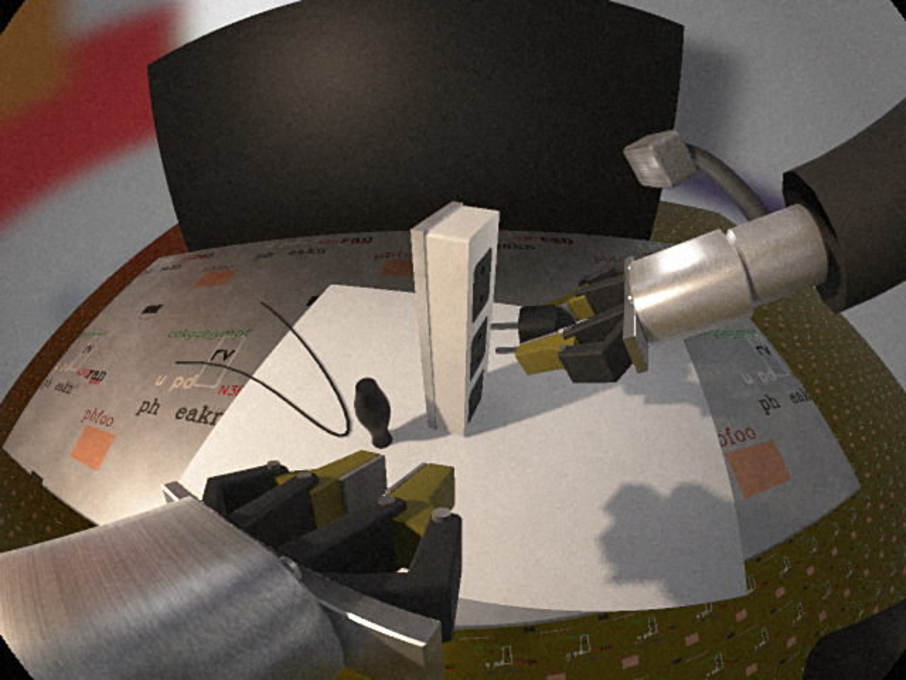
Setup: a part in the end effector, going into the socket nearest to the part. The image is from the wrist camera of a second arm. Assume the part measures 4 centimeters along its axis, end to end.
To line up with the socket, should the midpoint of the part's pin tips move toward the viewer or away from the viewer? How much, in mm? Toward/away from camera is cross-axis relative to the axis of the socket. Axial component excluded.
Unclear from this view: somewhere between 4.0 mm away and 21.0 mm away. A closer look or another angle would help.
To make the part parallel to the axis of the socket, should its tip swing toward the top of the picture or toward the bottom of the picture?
up
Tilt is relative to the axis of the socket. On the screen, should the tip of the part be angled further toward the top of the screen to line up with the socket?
Yes
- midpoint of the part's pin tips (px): [493, 339]
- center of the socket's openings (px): [478, 349]
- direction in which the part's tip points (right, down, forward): [-0.95, 0.05, 0.31]
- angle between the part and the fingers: 27°
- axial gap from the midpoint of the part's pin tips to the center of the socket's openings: 9.8 mm
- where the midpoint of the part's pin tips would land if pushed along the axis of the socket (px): [479, 335]
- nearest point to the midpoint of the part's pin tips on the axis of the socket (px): [492, 353]
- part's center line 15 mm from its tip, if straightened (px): [516, 345]
